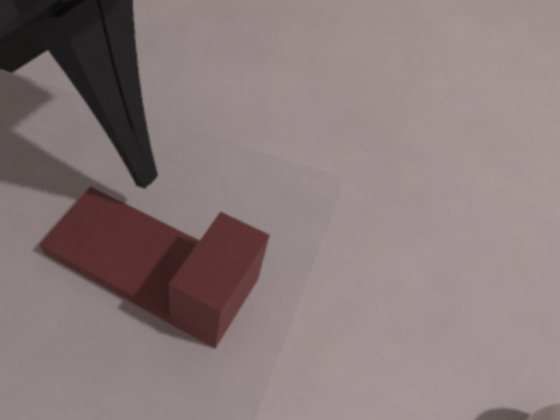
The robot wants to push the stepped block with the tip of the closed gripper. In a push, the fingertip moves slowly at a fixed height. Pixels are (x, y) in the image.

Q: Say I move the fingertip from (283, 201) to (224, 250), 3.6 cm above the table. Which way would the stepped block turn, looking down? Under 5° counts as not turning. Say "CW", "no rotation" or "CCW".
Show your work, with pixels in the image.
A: In the image, it goes mostly left.
The center of mass is at (177, 268). Projected to the push's height, it's at (177, 250).
The push's line passes below the center of mass.
Pushing left, below the center of mass, turns it clockwise.
Answer: CW
